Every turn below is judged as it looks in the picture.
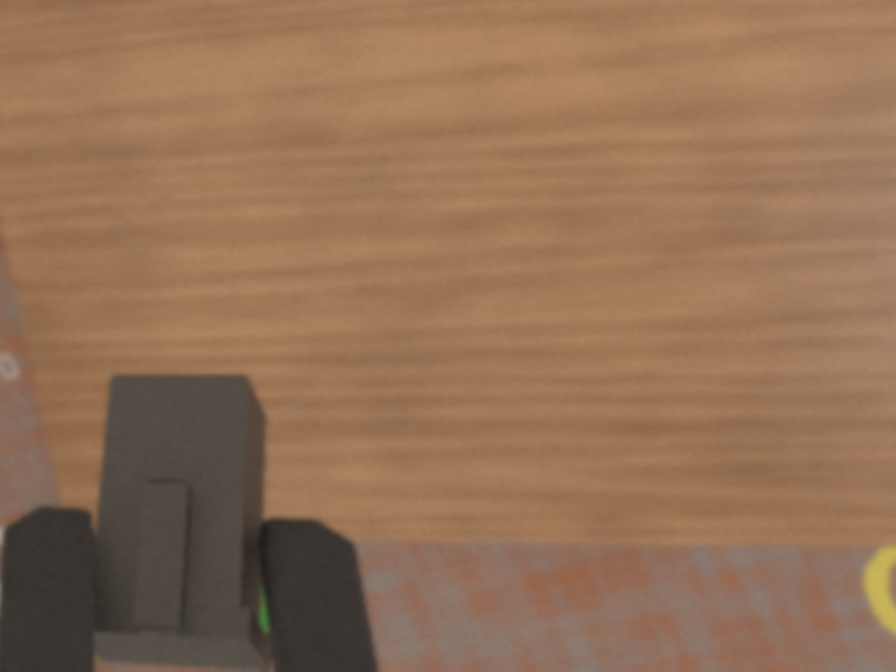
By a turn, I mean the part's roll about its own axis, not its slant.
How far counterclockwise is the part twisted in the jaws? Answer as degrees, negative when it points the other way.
+19
